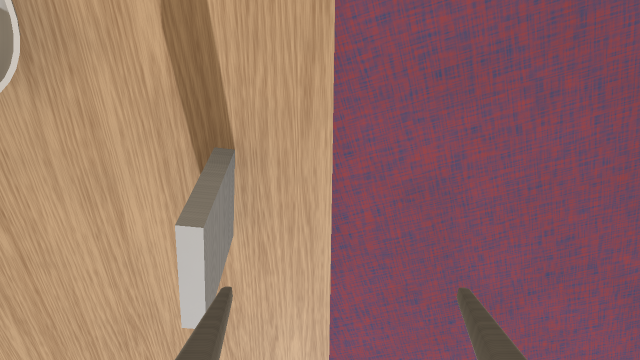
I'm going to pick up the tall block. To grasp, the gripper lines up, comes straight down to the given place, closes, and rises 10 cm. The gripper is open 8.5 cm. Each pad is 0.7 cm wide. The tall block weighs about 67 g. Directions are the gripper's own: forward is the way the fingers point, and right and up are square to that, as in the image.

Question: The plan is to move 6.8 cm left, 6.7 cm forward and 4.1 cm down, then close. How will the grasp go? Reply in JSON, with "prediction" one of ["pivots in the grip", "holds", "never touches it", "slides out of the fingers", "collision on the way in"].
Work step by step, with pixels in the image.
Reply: Open fingertips: [139, 258] and [290, 259]
Their height above the table: 5.8 cm
Way in: clear.
The fingers overlap it by 2.6 cm from their tips.
Width at the pads: 1.5 cm
Once gripped, the pads press on it head-on.
Weight: about 67 g
Center of mass: [210, 231], 0.7 cm horizontally from the middle of where it's gripped
The pads can hold that.
Answer: {"prediction": "holds"}

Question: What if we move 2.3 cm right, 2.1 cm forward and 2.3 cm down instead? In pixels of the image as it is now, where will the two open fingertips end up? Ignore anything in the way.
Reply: [297, 295] and [486, 296]

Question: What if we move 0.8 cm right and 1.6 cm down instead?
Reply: [255, 320] and [470, 321]
